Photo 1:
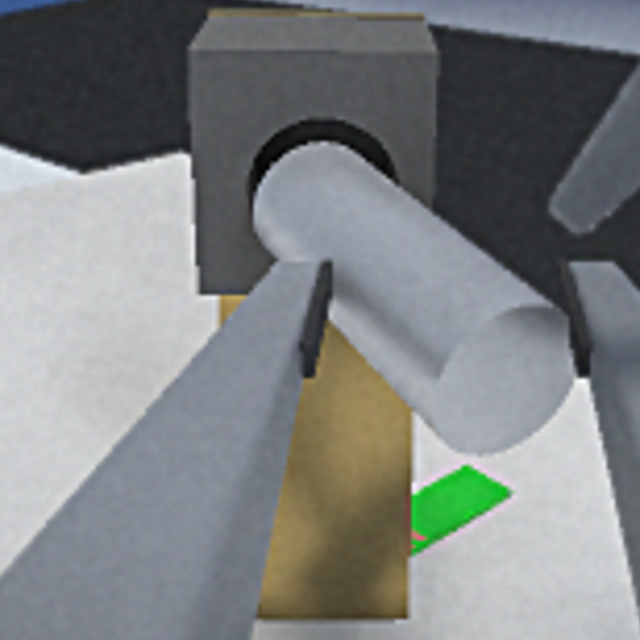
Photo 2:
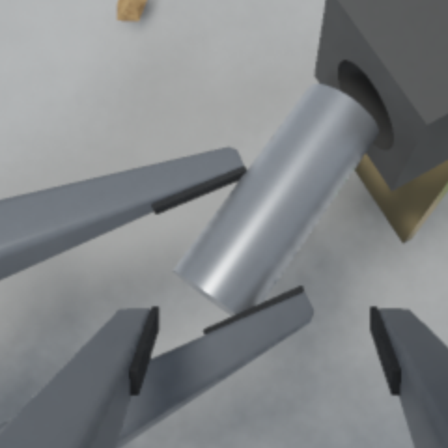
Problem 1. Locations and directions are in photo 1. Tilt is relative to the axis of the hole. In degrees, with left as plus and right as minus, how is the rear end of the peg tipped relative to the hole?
-25°
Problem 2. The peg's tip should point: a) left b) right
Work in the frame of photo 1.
b
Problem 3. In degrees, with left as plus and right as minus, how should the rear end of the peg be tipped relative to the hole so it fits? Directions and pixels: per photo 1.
+25°
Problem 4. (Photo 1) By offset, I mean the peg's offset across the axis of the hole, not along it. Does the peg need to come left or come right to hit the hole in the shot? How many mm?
Right, 1.3 mm
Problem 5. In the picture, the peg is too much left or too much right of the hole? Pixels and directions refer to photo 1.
Too much left
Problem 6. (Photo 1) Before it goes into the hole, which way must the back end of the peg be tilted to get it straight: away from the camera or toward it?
The back end must be tilted 2° toward the camera.
